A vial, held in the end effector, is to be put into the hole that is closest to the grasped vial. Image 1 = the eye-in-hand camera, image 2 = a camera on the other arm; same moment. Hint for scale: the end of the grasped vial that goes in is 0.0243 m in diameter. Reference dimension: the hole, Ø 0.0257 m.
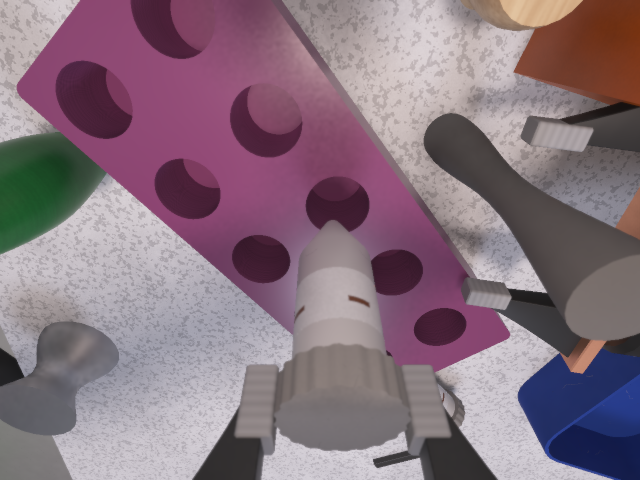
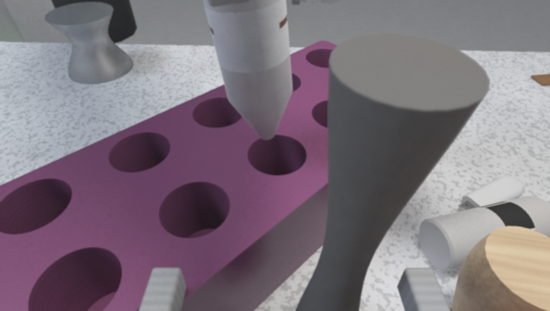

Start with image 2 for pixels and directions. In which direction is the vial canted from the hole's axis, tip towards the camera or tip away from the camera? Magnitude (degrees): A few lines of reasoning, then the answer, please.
If it were straight, the vial would be seen about 50° from end-on
It's seen about 49° from end-on
Its tail end leans 50 - 49 = 1° towards the camera, so its tip points away from the camera
Answer: away, 1°
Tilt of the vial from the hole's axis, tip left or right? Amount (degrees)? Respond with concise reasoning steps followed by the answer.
Tip at (267, 135)
50 mm back along its center line: (247, 13)
If it were straight, that would be at (266, 11)
The difference has a component of 18.9 px left
At about 3.23 px/mm, that's 18.9 / 3.23 = 5.9 mm
Its tail end leans asin(5.9 / 50) = 7° that way, so its tip points right
Answer: right, 7°
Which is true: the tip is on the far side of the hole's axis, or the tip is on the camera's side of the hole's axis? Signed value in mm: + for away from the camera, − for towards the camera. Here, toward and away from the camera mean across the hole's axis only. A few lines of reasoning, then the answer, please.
Image 2: tip at (267, 135), hole at (277, 153)
Image 1: tip at (332, 226), hole at (337, 206)
Let g be the gap along the axis, d the offset away from image 2's camera, and s the offset to the right in image 2
s ≈ -4.2 mm
In image 2 it looks 7.7 mm out along the axis: 0.73 g + 0.69 d + 0.01 s = 7.7
In image 1 it looks -2.4 mm across the axis (right is positive): -0.98 d + 0.18 s = -2.4
Solving: g = 9.0 mm, d = 1.7 mm
Answer: 1.7
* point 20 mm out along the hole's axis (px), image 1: (339, 231)
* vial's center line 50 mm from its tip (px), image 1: (337, 332)
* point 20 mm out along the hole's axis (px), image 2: (277, 116)
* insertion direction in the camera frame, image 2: [-0.01, 0.72, 0.69]
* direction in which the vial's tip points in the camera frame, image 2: [0.11, 0.70, 0.70]
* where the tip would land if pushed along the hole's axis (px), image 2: (267, 151)
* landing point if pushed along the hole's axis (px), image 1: (332, 215)
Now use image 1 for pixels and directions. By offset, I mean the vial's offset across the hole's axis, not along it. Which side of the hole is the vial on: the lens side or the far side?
the far side
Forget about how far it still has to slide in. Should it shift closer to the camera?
Yes
